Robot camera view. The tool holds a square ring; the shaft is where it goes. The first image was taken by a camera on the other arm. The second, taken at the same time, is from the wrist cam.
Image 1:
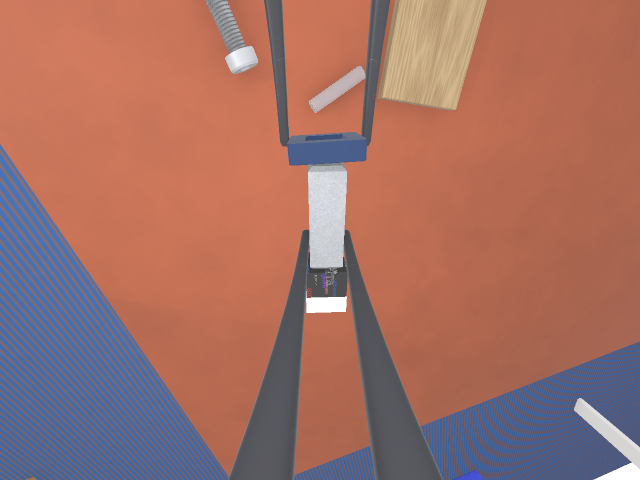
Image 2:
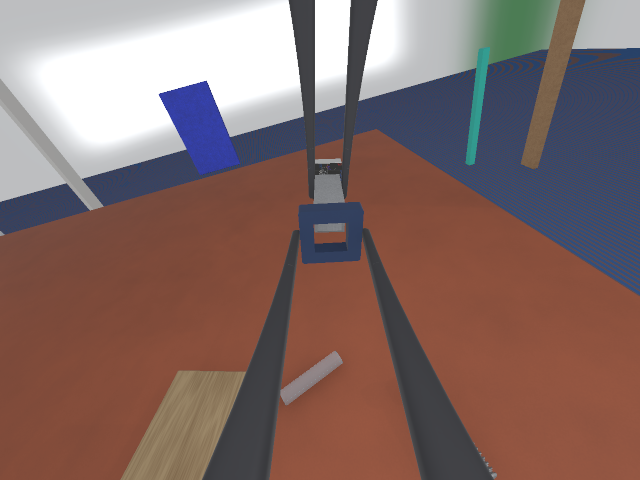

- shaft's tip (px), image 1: (326, 162)
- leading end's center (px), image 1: (325, 156)
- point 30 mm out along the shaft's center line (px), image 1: (327, 84)
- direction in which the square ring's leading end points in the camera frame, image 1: [0.05, 0.89, 0.45]
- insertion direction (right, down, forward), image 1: [0.00, 0.87, 0.48]
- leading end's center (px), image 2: (329, 229)
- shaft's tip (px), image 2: (329, 220)
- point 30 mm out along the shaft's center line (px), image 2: (331, 253)
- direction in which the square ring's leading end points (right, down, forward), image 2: [-0.05, -0.56, 0.83]
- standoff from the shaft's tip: 0.0015 m
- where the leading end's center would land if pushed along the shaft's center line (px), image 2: (329, 228)
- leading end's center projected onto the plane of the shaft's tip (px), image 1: (325, 160)

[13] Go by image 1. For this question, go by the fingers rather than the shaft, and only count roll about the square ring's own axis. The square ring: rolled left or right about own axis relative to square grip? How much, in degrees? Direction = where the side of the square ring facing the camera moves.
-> 0 degrees

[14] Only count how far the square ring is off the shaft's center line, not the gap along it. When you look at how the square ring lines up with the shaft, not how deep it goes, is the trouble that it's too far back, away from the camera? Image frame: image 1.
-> Yes

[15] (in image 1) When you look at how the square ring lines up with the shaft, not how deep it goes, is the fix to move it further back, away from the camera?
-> No

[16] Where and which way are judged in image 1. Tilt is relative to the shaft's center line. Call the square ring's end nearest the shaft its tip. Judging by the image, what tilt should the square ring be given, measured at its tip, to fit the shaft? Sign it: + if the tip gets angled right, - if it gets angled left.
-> -3°
